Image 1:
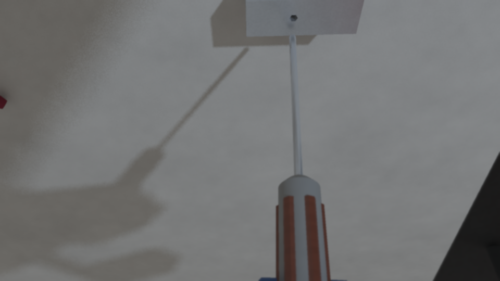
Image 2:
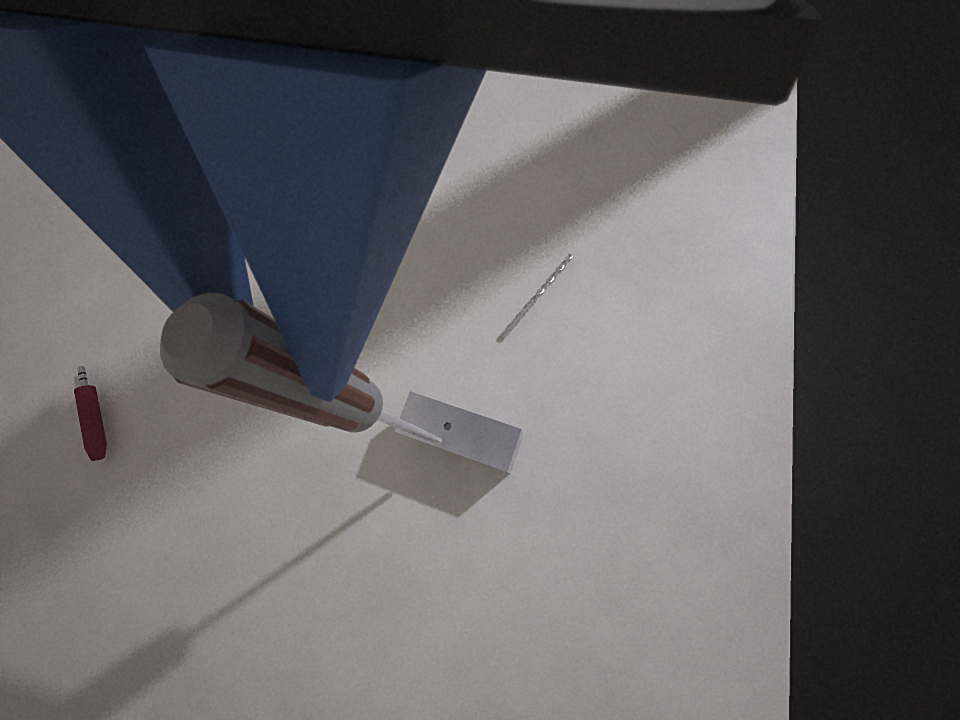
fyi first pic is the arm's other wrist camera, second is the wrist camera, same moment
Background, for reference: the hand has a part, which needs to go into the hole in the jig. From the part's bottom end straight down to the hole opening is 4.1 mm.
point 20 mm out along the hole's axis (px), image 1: (298, 45)
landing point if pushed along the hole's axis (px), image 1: (291, 31)
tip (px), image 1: (292, 36)
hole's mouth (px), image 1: (293, 18)
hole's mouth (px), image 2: (447, 426)
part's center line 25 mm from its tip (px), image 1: (294, 72)
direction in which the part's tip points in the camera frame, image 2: [0.19, 0.28, 0.94]
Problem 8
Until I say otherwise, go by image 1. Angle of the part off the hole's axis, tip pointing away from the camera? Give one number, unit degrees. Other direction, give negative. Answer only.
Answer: 1
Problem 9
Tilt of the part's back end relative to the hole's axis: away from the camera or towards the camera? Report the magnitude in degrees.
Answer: 1° towards
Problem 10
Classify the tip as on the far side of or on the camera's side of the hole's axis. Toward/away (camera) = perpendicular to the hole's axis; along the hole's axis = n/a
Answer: far side
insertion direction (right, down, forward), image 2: [0.13, 0.25, 0.96]
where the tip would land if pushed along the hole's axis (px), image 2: (440, 442)
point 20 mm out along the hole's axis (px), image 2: (438, 420)
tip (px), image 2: (439, 441)
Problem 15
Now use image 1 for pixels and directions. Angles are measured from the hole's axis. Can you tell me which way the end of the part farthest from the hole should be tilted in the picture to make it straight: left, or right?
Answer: Right
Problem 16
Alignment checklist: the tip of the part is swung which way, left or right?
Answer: right
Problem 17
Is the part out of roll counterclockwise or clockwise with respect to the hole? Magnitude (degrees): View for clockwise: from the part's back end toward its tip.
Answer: Hard to tell from this view: probably between 7° clockwise and 26° counterclockwise. A closer look or another angle would help.
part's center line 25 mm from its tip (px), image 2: (422, 433)
